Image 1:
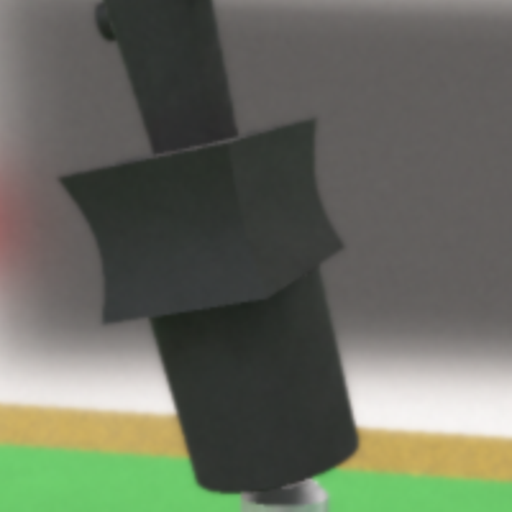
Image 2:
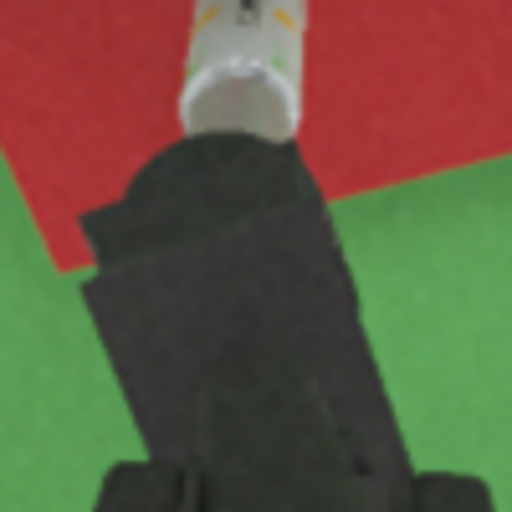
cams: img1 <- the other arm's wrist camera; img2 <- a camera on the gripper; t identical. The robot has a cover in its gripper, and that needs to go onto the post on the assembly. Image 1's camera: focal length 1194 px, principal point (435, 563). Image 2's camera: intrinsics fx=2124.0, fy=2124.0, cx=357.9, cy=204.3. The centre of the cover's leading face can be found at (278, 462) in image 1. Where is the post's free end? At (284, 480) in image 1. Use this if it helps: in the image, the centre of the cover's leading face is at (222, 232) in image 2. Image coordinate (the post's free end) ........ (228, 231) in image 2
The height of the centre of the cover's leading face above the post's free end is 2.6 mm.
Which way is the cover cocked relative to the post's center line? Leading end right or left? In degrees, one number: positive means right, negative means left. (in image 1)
+13
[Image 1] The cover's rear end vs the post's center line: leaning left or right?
left
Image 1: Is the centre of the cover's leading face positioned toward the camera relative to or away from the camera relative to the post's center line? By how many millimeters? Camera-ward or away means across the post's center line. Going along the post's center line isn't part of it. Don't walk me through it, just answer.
toward, 1.5 mm
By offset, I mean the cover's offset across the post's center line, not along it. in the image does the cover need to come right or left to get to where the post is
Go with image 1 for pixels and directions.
right
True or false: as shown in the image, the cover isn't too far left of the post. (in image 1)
False
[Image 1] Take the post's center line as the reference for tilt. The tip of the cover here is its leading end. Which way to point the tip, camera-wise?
Toward the camera.
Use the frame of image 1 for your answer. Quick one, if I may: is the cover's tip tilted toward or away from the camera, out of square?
Away
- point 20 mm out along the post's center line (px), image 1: (282, 317)
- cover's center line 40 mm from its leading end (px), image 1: (190, 121)
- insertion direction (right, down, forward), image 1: [-0.03, 0.96, 0.29]
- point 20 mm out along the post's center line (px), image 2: (216, 352)
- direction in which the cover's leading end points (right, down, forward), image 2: [-0.13, -0.34, 0.93]
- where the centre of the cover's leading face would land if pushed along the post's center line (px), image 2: (223, 217)
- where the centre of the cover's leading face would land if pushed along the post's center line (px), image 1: (279, 483)
